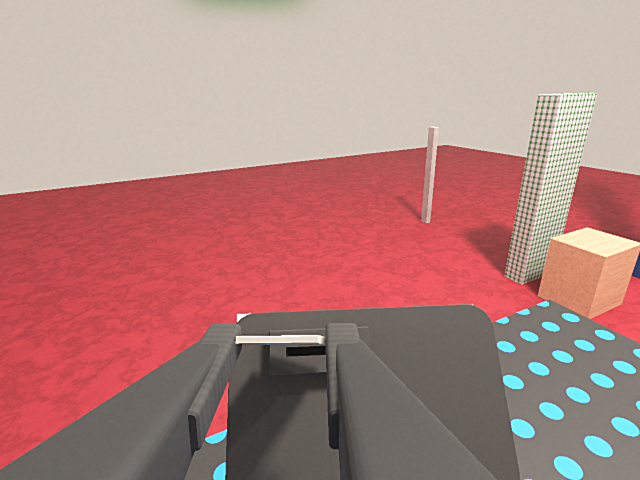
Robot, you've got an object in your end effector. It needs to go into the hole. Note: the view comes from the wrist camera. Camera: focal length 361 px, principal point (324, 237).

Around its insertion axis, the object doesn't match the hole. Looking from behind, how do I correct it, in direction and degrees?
Counter-clockwise by 2°
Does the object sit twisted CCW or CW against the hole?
It sits twisted 2° CW.
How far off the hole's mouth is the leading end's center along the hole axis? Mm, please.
Can't tell exactly when looking along the axis: probably 1 to 16 mm. A side view would settle it.
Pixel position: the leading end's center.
(300, 341)
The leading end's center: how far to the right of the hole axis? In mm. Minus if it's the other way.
-7.0
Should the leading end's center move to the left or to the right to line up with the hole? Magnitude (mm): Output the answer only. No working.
right, 7.0 mm
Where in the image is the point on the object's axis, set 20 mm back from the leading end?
(286, 340)
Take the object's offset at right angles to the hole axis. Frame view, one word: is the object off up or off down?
up
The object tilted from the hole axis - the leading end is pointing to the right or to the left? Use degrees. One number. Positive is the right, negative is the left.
9
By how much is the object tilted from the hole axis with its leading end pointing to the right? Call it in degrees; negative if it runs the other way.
9
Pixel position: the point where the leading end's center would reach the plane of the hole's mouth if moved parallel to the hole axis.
(301, 341)
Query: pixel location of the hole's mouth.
(319, 350)
